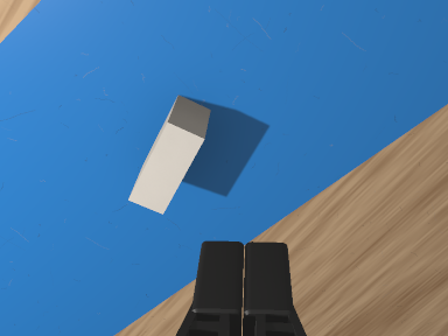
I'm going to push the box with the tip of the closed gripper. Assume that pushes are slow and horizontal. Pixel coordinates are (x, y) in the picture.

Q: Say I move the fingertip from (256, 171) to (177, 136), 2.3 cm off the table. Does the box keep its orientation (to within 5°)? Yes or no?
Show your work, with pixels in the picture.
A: In the picture, it goes mostly left.
The center of mass is at (170, 153).
The push's line passes above the center of mass.
Pushing left, above the center of mass, turns it counterclockwise.
Answer: No
